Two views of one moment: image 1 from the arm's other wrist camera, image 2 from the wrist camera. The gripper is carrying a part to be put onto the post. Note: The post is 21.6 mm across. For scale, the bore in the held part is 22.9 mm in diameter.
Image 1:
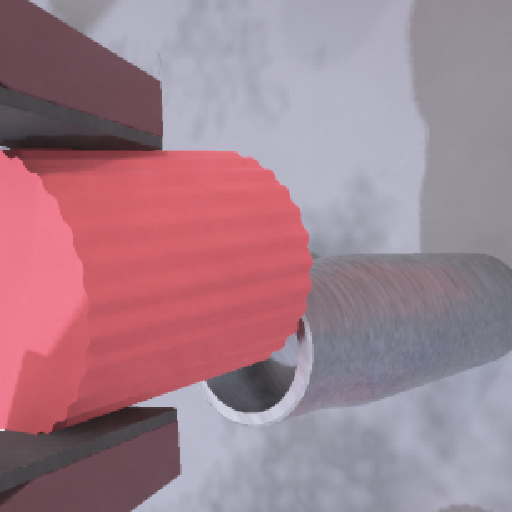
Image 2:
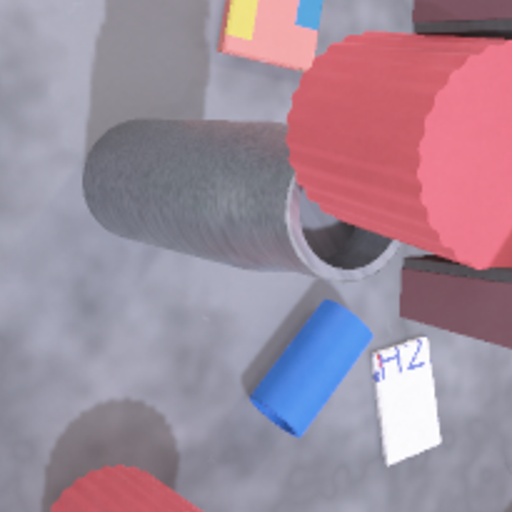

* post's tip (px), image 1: (244, 347)

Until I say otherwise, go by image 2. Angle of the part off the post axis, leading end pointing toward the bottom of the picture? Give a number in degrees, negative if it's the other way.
-6
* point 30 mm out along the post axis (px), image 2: (488, 226)
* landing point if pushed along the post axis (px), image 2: (358, 127)

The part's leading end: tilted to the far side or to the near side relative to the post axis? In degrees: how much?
far side, 2°

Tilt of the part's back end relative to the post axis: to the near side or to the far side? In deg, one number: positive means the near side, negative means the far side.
+2
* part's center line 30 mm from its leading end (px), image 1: (12, 294)
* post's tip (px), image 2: (352, 208)
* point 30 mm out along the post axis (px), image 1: (50, 380)
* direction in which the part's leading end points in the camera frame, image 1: [0.61, -0.15, 0.78]
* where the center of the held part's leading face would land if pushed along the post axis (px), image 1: (242, 259)

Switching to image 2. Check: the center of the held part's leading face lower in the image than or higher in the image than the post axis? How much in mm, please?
higher, 11.6 mm

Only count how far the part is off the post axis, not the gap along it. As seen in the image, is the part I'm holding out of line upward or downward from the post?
upward
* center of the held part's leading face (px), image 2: (371, 127)
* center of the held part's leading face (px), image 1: (225, 260)
